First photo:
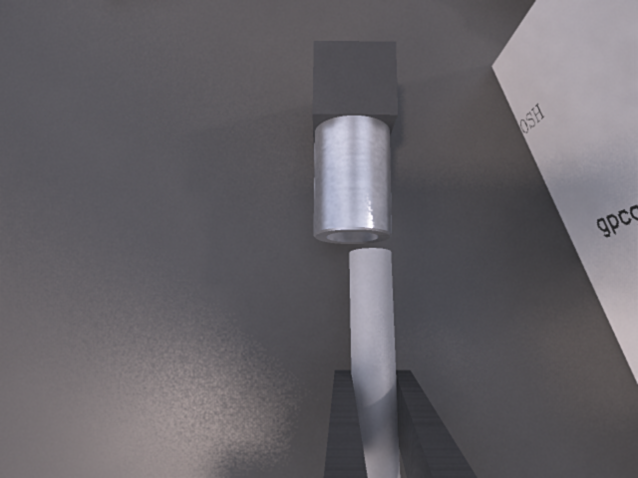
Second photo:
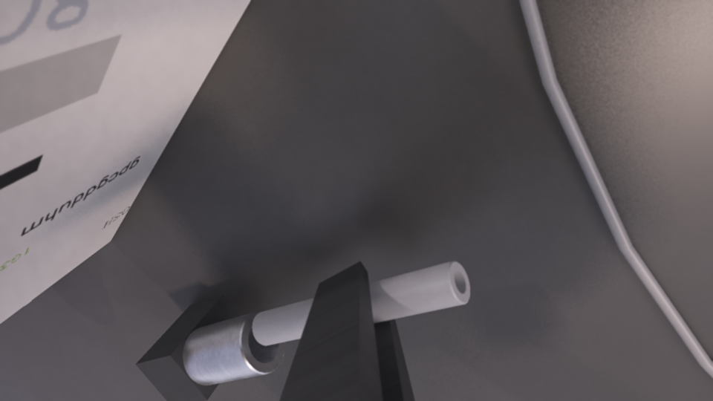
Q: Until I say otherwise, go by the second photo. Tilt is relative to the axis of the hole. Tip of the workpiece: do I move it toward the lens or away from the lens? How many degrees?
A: Toward the lens, 2°
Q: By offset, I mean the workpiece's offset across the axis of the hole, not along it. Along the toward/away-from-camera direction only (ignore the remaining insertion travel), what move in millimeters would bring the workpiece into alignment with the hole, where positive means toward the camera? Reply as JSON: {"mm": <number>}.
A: {"mm": -1.9}
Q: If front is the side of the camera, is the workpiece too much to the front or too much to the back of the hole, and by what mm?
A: Too much to the front, 1.9 mm.
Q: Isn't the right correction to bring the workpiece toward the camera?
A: No
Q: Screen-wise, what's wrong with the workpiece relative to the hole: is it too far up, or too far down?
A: It's too far up on the screen.
